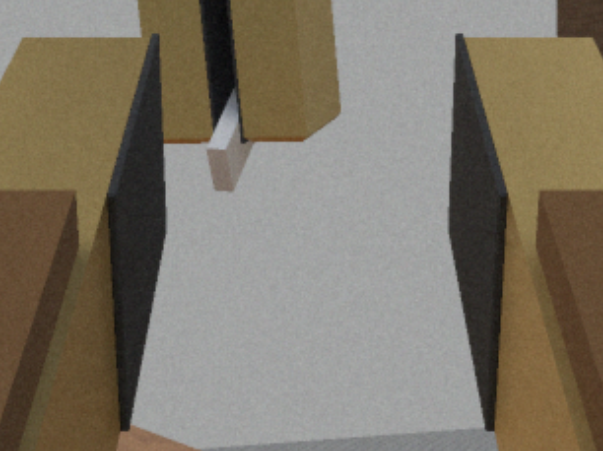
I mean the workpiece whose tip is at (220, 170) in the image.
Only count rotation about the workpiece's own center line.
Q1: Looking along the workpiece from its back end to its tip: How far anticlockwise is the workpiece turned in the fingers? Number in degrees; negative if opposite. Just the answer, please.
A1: +6

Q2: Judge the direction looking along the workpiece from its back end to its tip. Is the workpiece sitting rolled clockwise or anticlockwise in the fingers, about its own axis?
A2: Anticlockwise

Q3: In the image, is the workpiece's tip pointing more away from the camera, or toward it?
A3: Toward
